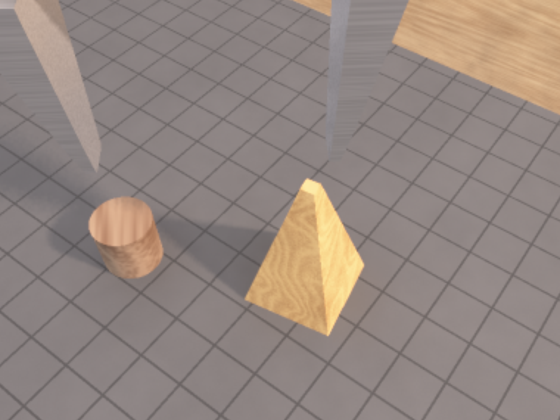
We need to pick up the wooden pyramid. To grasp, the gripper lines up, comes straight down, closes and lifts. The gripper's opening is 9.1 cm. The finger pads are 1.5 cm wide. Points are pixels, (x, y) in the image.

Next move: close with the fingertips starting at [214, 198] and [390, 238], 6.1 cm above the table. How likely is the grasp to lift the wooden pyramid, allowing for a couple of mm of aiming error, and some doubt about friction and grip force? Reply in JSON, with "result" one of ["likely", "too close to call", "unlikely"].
{"result": "likely"}
